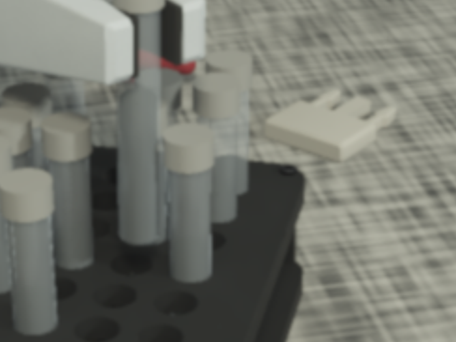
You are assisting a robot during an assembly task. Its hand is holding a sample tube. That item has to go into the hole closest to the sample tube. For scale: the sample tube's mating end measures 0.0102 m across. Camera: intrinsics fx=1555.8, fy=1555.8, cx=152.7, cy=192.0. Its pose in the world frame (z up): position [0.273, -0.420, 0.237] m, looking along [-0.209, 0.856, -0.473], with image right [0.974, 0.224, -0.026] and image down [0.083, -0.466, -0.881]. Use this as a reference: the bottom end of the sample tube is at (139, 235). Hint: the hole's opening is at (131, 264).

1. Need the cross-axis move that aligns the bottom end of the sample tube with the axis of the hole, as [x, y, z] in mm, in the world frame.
[-3.0, 3.1, 0.0]
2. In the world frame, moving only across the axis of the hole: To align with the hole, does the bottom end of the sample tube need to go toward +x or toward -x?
-x
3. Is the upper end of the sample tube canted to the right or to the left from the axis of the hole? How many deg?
Right, 1°
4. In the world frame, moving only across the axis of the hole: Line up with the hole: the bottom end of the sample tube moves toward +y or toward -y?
+y
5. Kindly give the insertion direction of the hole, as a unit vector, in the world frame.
[0.00, 0.00, -1.00]
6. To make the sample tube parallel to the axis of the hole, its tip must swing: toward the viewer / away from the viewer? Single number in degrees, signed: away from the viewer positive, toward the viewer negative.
0
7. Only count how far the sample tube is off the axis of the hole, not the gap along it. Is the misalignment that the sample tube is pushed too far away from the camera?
No
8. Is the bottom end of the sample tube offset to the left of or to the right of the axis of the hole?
Right
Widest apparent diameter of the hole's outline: 43 px
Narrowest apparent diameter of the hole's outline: 22 px
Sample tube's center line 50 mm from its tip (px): (137, 47)
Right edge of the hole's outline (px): (153, 263)
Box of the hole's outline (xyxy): [109, 253, 153, 275]
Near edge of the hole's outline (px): (131, 275)
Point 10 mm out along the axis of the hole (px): (130, 229)
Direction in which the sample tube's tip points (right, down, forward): [0.00, 0.89, 0.47]
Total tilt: 1°
